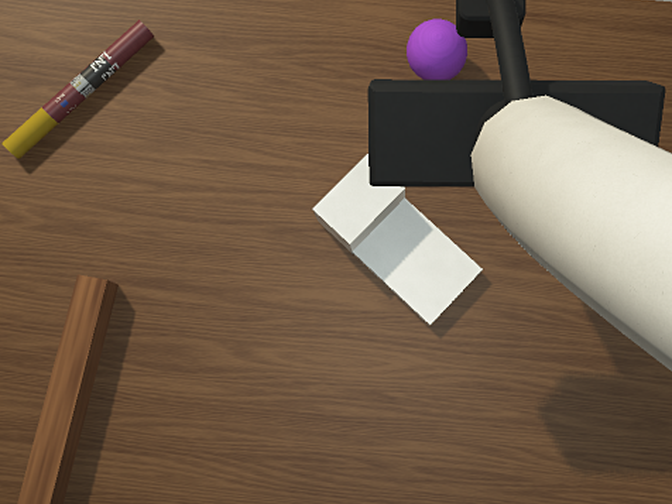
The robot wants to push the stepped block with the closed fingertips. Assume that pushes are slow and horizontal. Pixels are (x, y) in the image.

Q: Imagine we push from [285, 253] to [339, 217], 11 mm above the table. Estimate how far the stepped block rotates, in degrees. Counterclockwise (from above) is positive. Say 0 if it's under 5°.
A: -13
